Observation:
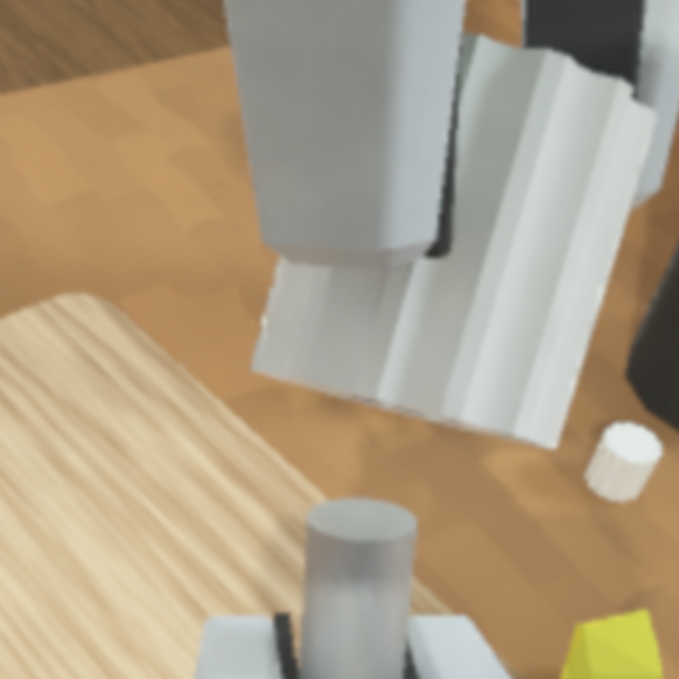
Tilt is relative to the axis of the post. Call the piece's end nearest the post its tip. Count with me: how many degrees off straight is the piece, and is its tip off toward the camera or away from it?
18 degrees, toward the camera.
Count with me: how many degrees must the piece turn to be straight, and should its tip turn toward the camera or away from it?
18 degrees, away from the camera.
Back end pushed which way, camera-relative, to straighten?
Toward the camera.
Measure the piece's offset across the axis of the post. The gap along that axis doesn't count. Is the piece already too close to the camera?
Yes
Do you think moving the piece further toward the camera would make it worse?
Yes
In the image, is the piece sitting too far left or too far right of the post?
Right
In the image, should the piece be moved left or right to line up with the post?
Left
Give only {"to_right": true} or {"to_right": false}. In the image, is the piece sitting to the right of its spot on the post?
{"to_right": true}
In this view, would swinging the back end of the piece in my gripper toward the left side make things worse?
No
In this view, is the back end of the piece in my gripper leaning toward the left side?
No
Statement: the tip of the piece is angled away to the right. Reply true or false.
false
